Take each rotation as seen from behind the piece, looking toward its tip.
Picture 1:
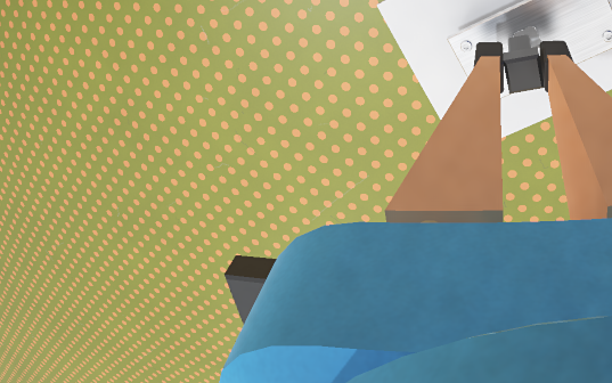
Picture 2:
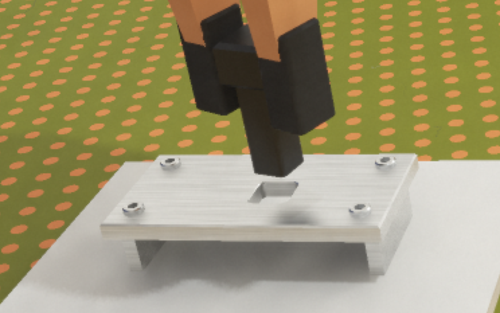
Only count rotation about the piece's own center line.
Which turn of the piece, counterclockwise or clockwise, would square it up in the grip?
Clockwise
